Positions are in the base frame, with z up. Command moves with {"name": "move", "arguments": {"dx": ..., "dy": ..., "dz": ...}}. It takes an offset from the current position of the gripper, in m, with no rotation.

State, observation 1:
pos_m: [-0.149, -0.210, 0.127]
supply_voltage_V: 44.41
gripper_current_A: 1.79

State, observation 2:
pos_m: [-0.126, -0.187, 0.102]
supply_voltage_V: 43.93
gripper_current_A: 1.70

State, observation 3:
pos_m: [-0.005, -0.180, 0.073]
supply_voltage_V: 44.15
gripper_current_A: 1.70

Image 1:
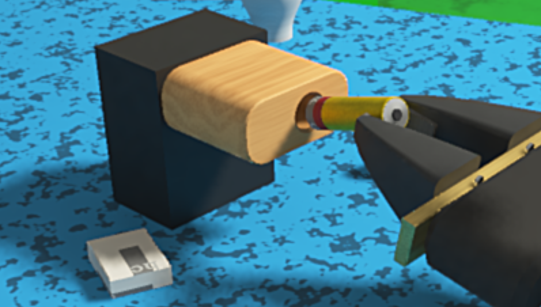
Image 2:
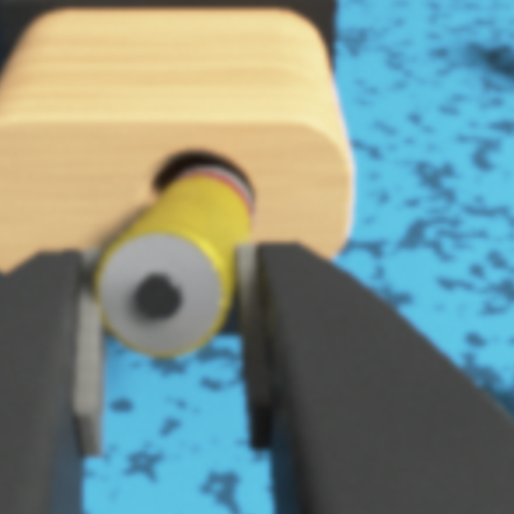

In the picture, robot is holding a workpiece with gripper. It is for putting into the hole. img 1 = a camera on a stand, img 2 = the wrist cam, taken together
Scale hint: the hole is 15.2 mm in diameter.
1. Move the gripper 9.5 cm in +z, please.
{"name": "move", "arguments": {"dx": 0.000, "dy": 0.000, "dz": 0.095}}
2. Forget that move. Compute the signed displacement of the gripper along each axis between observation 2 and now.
[0.121, 0.007, -0.029]
